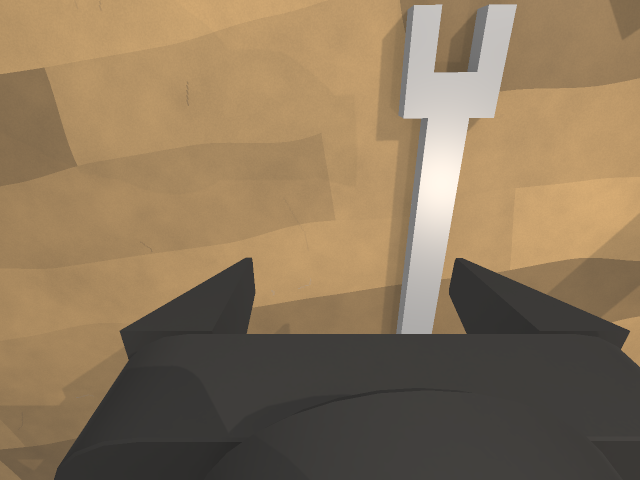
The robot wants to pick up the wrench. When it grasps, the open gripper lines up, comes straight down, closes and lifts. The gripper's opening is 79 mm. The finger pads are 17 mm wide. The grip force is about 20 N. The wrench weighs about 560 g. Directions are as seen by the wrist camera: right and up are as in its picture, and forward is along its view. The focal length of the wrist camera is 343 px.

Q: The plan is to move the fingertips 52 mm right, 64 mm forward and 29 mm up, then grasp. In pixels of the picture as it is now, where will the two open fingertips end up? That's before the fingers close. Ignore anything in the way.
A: (363, 213) and (498, 214)

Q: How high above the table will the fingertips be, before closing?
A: 7 mm

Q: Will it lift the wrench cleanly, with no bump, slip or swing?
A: Yes.

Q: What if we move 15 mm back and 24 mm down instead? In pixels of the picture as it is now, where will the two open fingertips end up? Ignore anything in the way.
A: (245, 348) and (468, 348)

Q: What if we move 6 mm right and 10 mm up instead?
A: (269, 250) and (467, 251)
